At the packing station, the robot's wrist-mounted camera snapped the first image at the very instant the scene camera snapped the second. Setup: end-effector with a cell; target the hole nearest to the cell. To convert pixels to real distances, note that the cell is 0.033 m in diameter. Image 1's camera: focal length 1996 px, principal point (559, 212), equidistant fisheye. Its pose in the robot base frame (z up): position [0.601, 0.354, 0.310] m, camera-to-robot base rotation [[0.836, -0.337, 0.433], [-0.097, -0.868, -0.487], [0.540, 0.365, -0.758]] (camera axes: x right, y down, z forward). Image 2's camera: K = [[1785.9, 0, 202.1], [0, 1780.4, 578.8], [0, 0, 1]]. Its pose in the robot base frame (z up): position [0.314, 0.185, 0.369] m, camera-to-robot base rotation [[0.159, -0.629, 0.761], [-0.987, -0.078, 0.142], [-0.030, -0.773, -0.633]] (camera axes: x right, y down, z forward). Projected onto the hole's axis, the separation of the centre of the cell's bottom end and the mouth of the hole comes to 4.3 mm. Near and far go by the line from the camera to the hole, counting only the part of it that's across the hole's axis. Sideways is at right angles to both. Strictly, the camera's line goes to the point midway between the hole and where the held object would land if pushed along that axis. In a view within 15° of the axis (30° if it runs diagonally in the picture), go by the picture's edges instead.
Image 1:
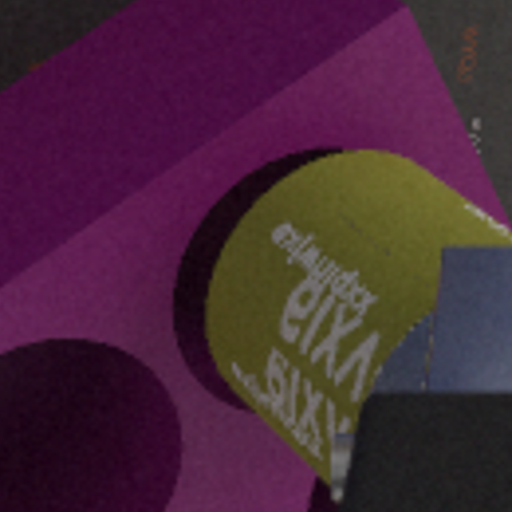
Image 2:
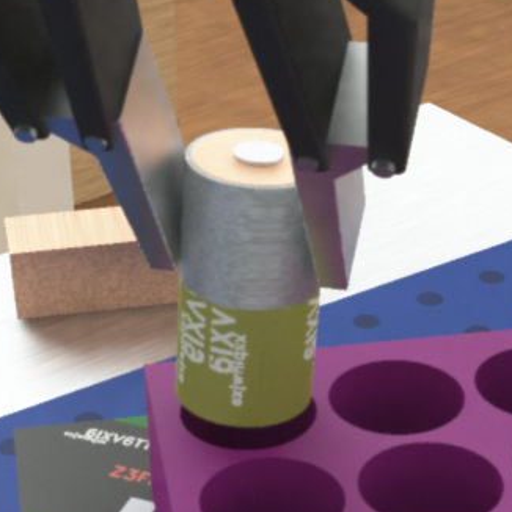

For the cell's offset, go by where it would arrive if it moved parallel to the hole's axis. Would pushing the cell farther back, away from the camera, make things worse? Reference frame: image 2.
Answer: Yes
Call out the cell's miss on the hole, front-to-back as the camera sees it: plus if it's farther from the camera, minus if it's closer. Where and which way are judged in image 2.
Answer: +2 mm
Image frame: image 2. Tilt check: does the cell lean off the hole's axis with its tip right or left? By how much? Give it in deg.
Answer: Left, 4°
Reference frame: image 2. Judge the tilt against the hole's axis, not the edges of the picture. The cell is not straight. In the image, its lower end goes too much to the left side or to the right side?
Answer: left
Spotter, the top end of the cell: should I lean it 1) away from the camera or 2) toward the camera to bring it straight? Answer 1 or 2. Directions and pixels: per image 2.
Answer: 2
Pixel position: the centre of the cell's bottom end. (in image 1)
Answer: (333, 283)
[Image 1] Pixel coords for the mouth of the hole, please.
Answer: (306, 284)
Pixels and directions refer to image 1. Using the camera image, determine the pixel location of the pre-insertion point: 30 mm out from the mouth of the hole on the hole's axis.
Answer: (434, 399)
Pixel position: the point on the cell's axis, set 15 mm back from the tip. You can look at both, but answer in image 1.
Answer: (404, 343)
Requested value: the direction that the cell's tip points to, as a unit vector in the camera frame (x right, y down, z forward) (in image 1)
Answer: [-0.59, -0.40, 0.70]
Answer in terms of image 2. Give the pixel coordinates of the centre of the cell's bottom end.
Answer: (243, 392)
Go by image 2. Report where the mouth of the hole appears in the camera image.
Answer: (248, 410)
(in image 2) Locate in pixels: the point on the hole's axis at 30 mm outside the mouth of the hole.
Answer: (246, 303)
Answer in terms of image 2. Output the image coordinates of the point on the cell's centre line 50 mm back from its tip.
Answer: (255, 202)
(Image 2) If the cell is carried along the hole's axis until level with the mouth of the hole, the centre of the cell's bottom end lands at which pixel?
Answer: (243, 406)
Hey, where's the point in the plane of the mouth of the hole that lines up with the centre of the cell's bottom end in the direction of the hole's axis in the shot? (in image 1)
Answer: (317, 268)
